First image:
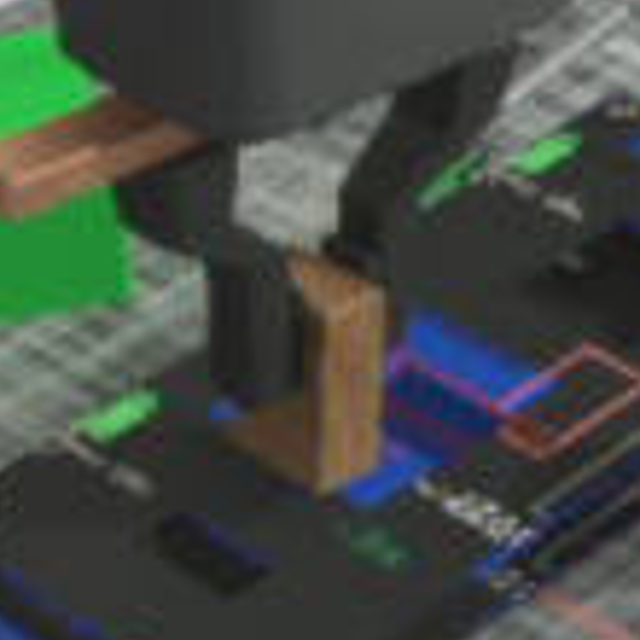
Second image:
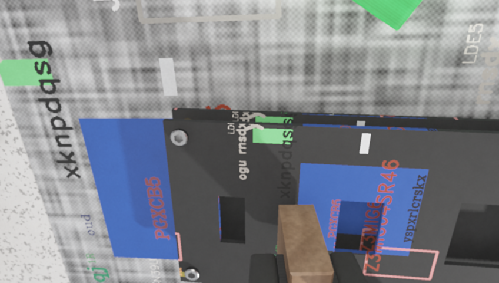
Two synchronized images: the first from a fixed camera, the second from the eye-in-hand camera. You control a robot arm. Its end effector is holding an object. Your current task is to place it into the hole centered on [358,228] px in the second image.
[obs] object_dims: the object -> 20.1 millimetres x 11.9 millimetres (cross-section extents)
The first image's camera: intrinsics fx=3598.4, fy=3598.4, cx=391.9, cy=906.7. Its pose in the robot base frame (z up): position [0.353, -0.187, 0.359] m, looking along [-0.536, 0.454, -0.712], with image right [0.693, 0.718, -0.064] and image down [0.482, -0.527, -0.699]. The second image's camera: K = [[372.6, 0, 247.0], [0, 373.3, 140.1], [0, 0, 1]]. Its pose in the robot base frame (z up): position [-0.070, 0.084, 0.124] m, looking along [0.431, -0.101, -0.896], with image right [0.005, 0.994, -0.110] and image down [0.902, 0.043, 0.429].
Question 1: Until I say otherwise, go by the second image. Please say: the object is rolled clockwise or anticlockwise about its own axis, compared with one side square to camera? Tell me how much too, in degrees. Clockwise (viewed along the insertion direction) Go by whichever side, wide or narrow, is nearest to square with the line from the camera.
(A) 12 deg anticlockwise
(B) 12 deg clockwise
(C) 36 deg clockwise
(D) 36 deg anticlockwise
B
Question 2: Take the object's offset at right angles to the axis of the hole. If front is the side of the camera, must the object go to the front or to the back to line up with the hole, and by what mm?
To the back, 6.3 mm.
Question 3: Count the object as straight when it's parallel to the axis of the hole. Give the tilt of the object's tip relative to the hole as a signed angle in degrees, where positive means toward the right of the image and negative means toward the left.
-7°
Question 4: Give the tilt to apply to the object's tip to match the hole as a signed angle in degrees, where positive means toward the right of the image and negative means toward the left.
+7°
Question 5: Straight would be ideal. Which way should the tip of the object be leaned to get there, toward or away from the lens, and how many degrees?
Away from the lens, 2°
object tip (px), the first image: (303, 457)
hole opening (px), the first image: (422, 413)
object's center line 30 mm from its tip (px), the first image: (308, 286)
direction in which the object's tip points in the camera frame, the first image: [-0.04, 0.76, 0.65]
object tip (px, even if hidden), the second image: (294, 227)
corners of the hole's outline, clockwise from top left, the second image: (340, 201), (384, 203), (374, 255), (334, 252)
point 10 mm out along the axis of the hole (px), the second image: (362, 248)
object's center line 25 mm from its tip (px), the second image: (305, 281)
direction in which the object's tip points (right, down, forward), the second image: [-0.02, -0.44, 0.90]
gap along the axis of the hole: 0.0039 m
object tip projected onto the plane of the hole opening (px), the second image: (294, 220)
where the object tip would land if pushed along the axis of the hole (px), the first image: (305, 477)
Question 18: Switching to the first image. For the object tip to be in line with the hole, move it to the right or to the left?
right
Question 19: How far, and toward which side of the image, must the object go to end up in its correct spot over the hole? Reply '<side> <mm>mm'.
right 18.8mm
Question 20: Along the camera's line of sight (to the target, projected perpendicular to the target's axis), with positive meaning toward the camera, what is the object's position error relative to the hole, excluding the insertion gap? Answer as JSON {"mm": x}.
{"mm": 13.3}
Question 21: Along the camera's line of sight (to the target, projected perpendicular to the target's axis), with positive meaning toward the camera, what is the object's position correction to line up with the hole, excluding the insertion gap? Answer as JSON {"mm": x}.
{"mm": -13.3}
